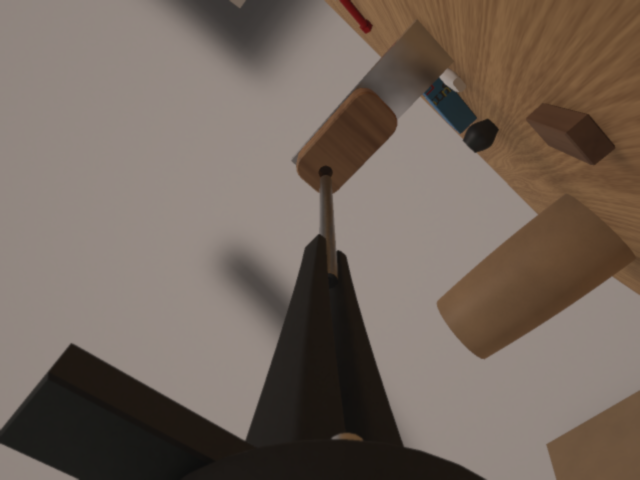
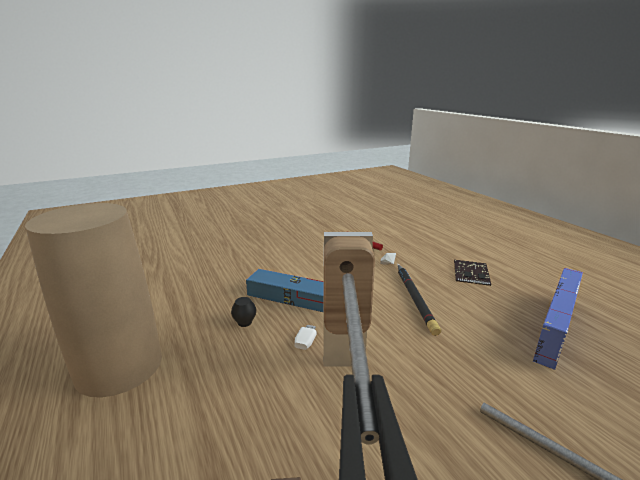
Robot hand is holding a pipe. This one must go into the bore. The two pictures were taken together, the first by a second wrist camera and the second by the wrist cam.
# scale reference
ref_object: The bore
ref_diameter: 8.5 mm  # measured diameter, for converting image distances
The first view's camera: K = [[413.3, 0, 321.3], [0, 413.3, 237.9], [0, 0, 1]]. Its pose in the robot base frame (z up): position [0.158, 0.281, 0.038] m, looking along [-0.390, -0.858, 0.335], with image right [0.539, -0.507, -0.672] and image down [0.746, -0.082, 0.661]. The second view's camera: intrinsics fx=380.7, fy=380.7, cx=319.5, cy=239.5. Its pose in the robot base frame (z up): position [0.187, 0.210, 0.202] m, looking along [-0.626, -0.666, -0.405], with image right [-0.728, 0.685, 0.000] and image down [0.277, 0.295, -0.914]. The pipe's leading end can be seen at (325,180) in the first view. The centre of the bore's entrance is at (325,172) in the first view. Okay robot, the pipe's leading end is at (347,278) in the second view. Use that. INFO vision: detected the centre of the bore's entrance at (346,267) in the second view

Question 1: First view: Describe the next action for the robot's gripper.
It's lined up and straight, so guide it straight in.
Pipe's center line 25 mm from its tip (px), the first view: (326,196)
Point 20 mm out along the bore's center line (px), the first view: (326,183)
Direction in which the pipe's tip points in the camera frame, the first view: [0.00, -0.45, 0.89]
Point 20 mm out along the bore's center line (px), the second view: (348,283)
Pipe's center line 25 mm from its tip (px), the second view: (351,302)
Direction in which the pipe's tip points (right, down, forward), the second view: [0.00, -0.40, 0.91]
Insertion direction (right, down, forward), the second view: [0.00, -0.40, 0.91]
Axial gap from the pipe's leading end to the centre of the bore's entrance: 14.3 mm
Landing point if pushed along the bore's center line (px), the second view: (346,266)
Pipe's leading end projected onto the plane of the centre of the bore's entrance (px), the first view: (325,172)
